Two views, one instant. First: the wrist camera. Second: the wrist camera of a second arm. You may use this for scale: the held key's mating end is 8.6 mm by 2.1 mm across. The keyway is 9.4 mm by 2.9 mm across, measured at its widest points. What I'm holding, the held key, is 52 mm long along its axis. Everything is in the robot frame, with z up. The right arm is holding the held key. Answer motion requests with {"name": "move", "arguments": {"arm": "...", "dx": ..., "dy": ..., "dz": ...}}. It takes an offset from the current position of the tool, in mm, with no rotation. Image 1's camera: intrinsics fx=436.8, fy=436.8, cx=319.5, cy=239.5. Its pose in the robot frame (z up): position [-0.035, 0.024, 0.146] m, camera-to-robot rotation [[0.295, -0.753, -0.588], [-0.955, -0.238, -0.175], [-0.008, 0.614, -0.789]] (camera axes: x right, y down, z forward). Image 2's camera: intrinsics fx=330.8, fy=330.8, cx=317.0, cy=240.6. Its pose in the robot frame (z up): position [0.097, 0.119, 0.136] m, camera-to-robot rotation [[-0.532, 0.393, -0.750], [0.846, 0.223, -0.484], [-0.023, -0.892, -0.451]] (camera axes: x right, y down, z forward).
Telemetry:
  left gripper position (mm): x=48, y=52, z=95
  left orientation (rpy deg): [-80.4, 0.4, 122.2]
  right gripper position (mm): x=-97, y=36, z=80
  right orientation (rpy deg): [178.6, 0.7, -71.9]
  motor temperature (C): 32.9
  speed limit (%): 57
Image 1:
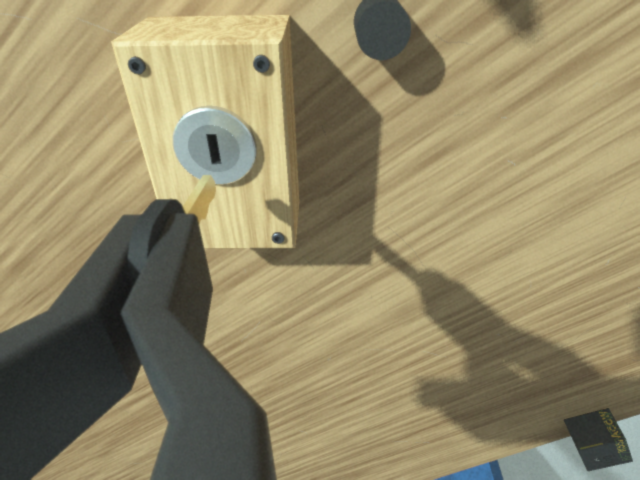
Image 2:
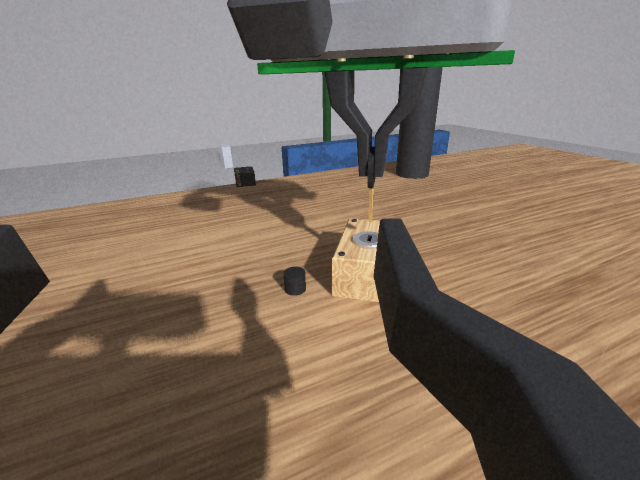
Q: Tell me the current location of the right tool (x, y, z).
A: x=-97, y=36, z=80

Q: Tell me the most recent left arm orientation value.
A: [-80.4, 0.4, 122.2]
